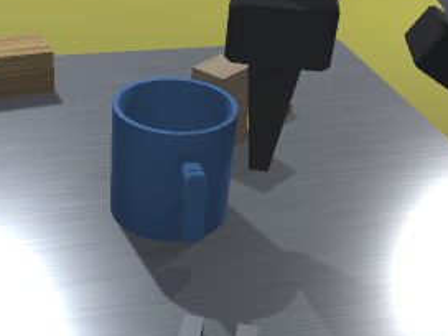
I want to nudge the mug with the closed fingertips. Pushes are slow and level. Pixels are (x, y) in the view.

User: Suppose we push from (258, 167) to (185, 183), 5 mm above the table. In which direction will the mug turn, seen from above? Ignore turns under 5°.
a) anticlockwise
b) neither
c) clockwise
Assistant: a
